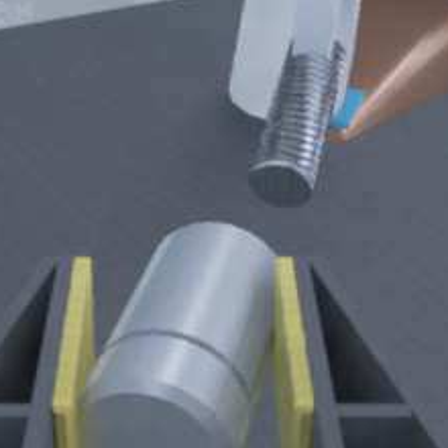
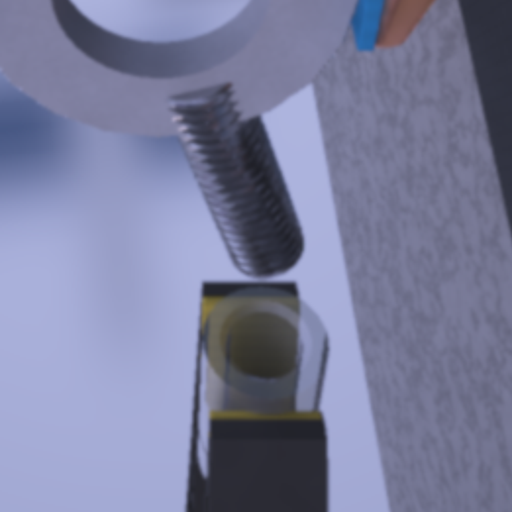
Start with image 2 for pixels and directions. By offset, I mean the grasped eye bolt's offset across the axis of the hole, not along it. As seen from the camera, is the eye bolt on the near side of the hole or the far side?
near
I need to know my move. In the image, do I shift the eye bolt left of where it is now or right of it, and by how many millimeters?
Right of it, 1 mm
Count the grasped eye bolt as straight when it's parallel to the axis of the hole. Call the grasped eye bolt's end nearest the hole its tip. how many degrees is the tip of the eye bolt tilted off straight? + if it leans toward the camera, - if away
-4°
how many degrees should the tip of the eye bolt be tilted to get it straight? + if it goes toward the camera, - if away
+4°
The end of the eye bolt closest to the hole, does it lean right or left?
It leans right.
